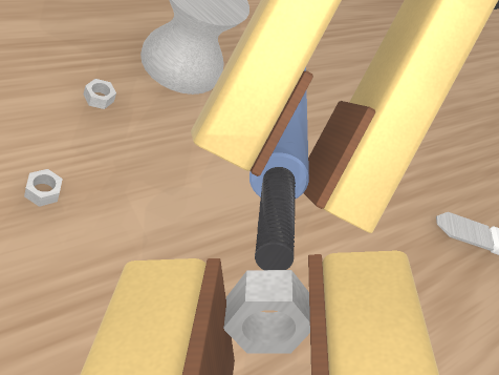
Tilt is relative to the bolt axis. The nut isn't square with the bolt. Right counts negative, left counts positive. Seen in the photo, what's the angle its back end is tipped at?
-2°

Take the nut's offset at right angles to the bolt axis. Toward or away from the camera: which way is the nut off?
Toward the camera

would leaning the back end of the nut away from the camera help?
no

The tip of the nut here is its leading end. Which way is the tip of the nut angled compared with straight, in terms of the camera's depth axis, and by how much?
Toward the camera, 4°
